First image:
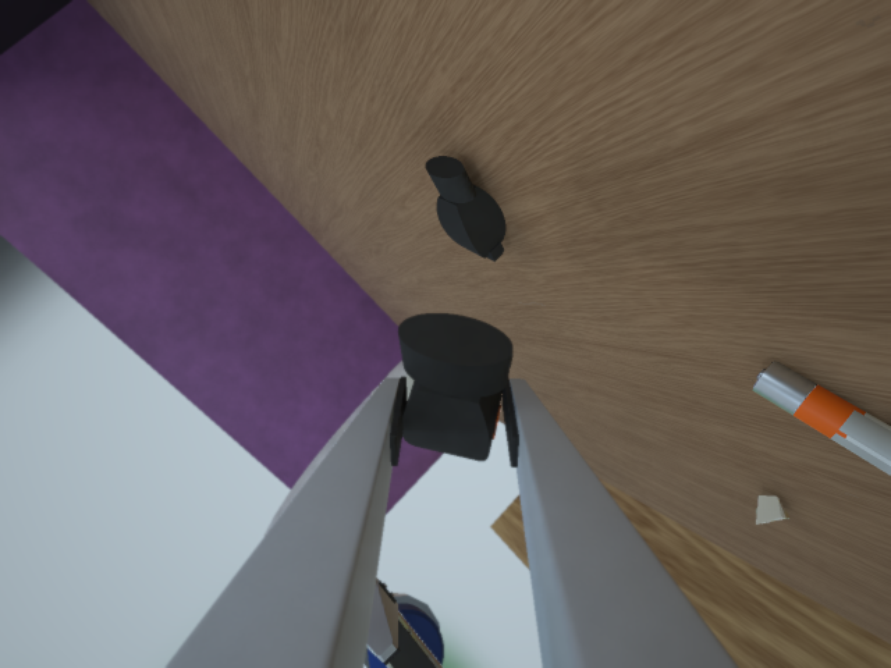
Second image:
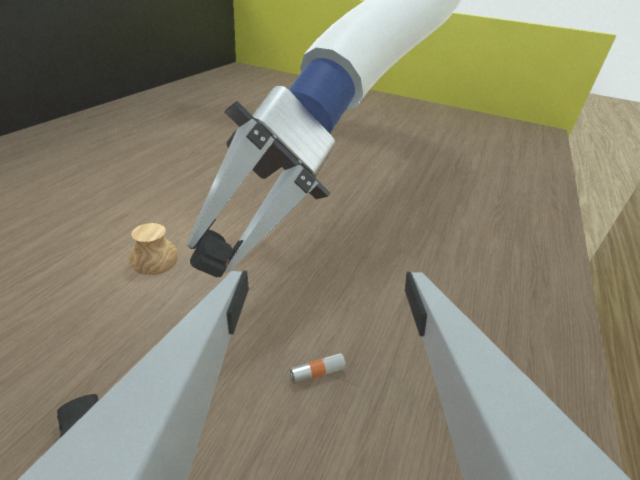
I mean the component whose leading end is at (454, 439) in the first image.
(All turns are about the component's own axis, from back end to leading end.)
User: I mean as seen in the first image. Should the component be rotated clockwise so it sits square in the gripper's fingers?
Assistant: no
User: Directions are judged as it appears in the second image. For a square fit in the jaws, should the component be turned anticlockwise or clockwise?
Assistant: clockwise
